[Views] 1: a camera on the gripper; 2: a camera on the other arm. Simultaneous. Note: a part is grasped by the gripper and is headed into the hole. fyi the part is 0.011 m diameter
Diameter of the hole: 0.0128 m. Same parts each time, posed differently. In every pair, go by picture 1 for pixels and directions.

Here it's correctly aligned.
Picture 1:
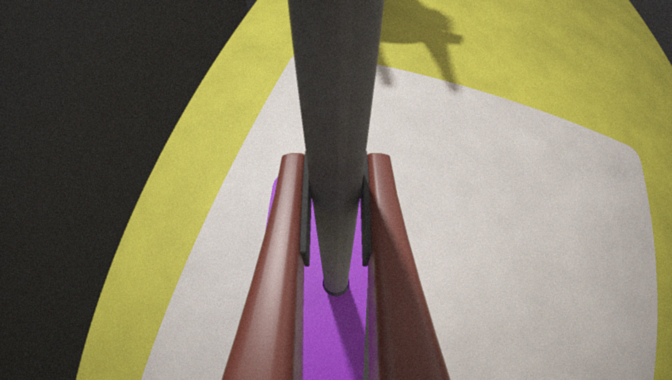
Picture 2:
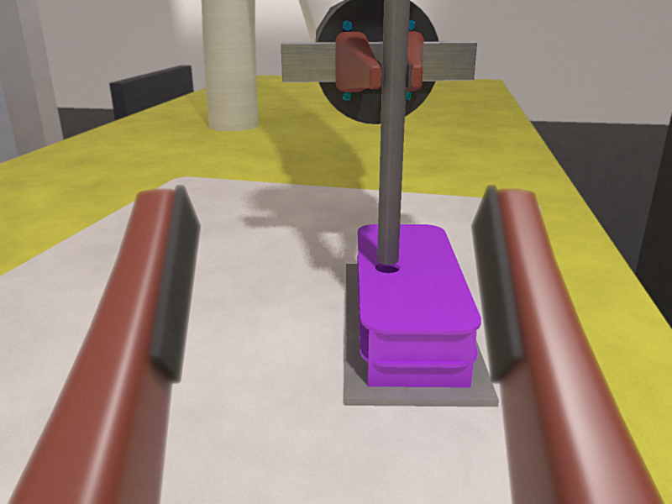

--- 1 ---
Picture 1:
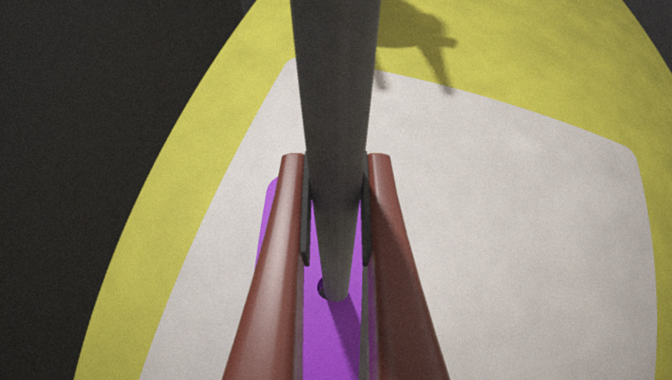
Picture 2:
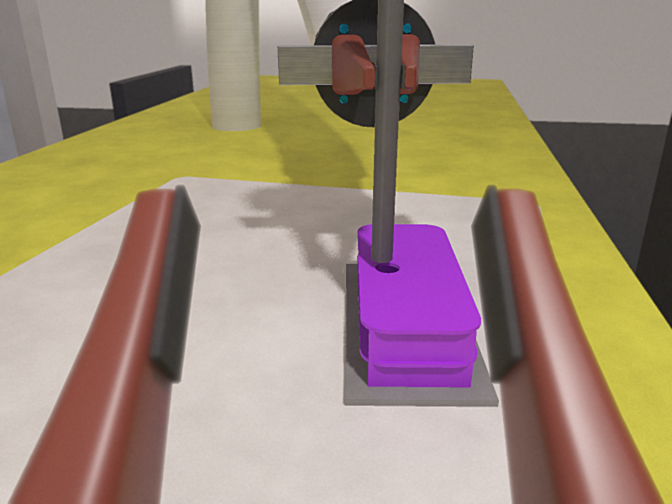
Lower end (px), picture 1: (336, 290)
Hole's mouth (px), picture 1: (330, 287)

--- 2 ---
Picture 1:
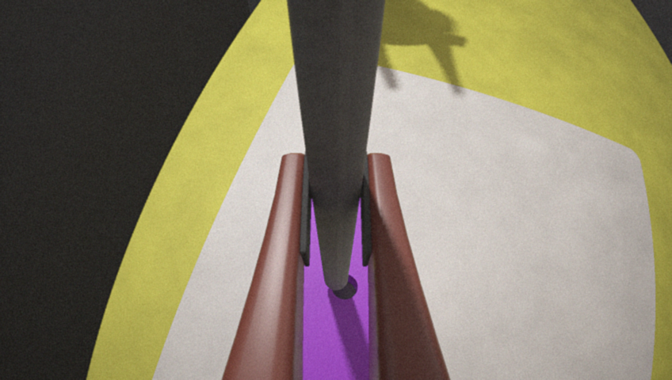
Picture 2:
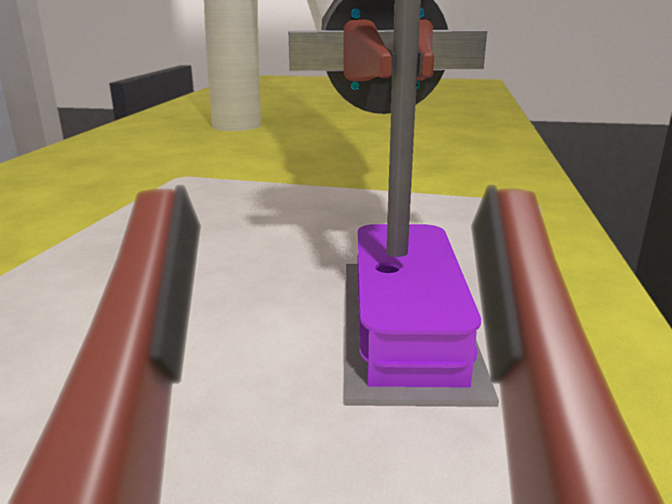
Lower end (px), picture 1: (335, 278)
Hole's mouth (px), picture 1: (344, 286)

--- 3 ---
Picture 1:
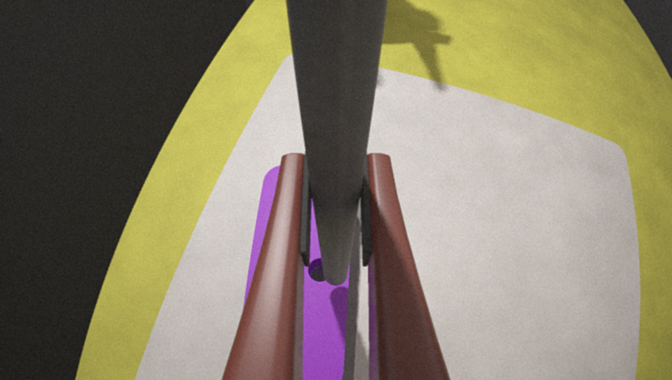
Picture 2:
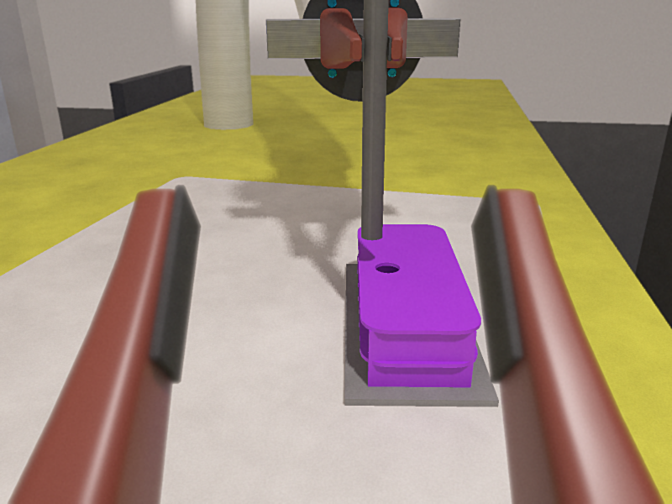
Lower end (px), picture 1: (335, 274)
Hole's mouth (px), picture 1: (320, 269)

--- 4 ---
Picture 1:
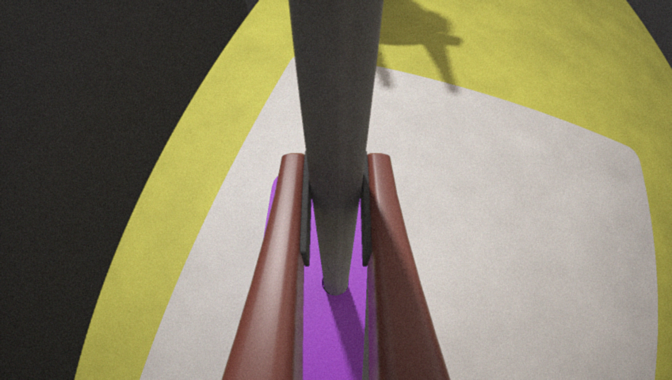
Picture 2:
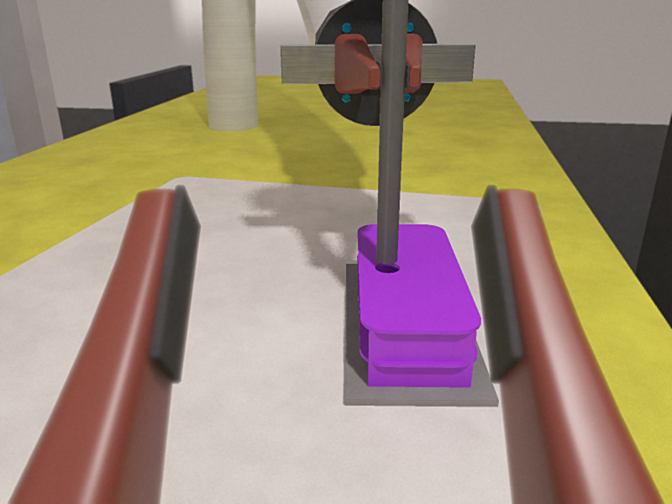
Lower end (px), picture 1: (335, 283)
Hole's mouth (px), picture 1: (335, 282)
